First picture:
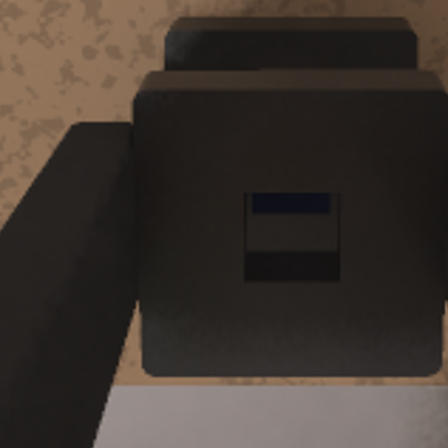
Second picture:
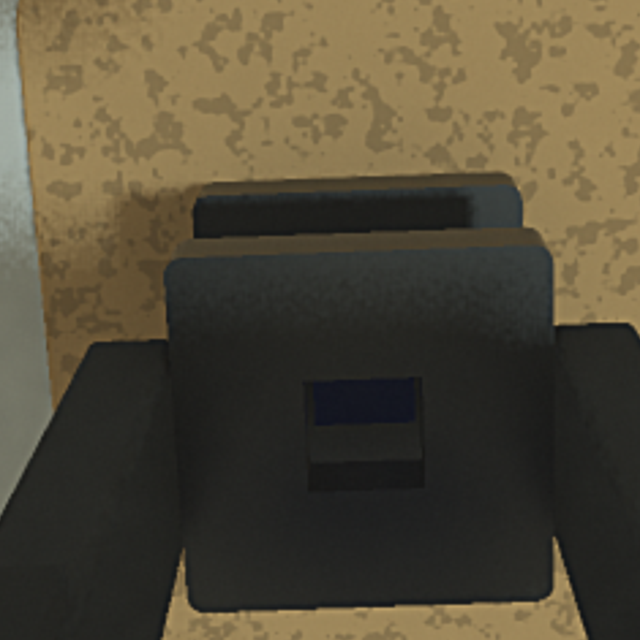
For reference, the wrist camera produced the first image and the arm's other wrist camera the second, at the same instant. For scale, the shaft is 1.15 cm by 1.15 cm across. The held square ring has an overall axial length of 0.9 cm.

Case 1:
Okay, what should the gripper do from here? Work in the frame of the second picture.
It's lined up and straight, so slide it straight on.
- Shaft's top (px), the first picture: [291, 177]
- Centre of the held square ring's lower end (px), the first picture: [291, 209]
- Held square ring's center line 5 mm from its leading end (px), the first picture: [292, 225]
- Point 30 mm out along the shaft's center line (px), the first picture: [291, 279]
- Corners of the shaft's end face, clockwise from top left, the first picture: [251, 139], [331, 139], [330, 214], [251, 214]
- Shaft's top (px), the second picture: [363, 376]
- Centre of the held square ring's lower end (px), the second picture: [364, 408]
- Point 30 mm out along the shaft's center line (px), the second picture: [366, 470]
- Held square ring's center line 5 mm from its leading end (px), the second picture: [364, 423]
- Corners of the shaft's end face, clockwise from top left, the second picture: [310, 329], [412, 325], [415, 422], [315, 425]
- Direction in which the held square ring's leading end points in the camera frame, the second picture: [0.00, -0.29, 0.96]
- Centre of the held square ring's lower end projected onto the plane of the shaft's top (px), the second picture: [362, 377]
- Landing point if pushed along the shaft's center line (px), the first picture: [291, 176]
